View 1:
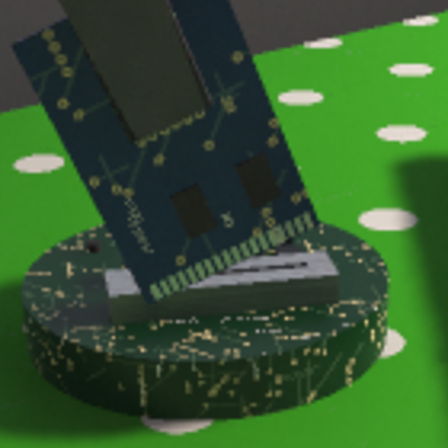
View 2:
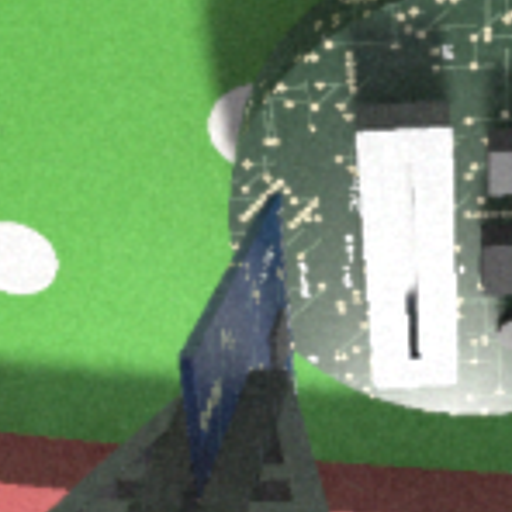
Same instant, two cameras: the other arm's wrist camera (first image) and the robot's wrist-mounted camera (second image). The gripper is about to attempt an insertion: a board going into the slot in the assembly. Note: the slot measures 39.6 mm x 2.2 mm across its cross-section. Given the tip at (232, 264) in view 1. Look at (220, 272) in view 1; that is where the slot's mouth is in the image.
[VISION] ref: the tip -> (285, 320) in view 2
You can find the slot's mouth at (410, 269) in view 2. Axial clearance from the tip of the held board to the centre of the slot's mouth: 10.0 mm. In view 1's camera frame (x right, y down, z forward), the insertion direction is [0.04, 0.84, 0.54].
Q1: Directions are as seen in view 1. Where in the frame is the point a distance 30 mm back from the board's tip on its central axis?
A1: (174, 138)
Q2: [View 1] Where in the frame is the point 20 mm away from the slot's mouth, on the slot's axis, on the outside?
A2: (217, 186)
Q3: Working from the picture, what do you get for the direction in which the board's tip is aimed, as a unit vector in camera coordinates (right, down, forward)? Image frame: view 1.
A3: [0.39, 0.71, 0.58]
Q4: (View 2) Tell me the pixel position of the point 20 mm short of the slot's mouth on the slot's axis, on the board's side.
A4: (416, 362)
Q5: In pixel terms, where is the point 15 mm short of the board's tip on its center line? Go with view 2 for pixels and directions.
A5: (271, 361)
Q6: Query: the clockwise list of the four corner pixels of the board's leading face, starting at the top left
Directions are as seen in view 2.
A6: (269, 191), (281, 191), (301, 439), (290, 439)
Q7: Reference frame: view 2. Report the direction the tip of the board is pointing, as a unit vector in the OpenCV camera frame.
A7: [0.00, -0.32, 0.95]
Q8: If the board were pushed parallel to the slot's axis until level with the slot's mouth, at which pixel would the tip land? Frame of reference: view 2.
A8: (288, 275)
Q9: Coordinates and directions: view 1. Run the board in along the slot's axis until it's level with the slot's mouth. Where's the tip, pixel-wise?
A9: (234, 308)
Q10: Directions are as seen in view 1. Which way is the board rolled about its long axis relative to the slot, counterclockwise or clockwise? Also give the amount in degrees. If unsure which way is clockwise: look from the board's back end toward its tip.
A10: 0°
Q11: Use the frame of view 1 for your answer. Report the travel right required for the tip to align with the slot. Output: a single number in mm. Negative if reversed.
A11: -2.7
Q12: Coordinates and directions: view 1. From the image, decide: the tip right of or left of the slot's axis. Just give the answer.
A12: Right
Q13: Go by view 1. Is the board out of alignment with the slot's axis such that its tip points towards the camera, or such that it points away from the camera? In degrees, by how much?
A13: Away, 6°
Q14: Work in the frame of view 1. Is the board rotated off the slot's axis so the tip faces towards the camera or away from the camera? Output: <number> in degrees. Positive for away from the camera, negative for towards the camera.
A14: 6
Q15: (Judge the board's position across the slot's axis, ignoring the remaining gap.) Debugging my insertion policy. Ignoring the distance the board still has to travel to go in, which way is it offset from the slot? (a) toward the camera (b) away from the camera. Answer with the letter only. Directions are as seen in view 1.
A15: a
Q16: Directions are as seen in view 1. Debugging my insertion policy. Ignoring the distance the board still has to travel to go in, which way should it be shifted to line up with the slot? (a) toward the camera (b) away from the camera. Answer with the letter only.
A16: b
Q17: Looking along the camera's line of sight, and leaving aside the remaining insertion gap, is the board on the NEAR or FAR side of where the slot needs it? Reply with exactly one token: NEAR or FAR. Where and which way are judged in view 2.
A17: FAR
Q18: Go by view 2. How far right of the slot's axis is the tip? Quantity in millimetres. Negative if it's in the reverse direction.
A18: -18.6
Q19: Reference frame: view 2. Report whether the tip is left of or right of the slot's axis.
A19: Left
